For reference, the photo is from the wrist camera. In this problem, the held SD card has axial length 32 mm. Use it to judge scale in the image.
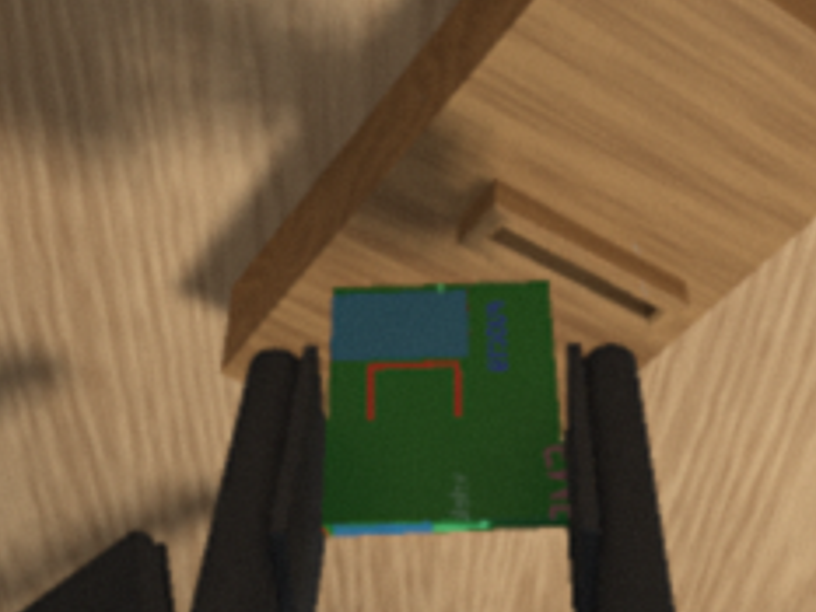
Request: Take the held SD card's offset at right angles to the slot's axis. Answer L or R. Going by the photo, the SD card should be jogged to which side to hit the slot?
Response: R

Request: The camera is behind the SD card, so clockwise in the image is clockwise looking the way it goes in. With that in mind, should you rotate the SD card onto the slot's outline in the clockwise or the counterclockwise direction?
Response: Rotate it in the clockwise direction.

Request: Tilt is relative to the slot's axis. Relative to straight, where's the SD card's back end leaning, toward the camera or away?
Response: It's leaning away from the camera.

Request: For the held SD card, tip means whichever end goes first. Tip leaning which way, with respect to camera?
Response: Toward the camera.

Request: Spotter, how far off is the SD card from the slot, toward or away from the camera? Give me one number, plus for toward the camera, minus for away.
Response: +9.8 mm

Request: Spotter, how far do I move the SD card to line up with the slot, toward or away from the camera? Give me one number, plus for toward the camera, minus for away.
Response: -9.8 mm

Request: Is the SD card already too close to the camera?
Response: Yes
